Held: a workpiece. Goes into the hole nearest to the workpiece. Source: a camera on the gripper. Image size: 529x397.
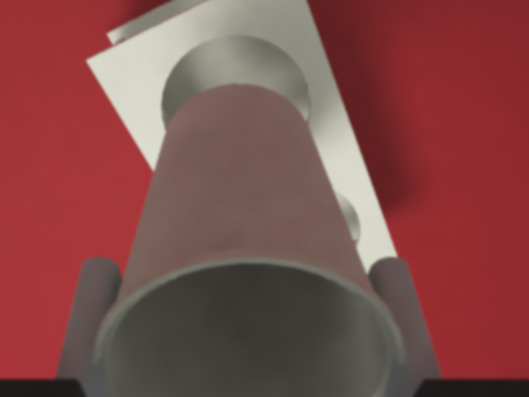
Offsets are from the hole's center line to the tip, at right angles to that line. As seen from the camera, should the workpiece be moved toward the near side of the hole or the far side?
near
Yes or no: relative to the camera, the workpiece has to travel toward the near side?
Yes
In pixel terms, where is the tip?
x=237, y=157
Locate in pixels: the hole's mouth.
x=235, y=111
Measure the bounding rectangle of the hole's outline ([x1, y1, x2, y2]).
[161, 35, 310, 176]
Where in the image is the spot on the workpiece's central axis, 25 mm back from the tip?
x=239, y=200
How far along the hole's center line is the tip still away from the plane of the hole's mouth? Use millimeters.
19.2 mm
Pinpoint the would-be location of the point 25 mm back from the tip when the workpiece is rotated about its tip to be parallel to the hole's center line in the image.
x=239, y=200
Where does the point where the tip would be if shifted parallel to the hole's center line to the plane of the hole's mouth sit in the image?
x=236, y=131
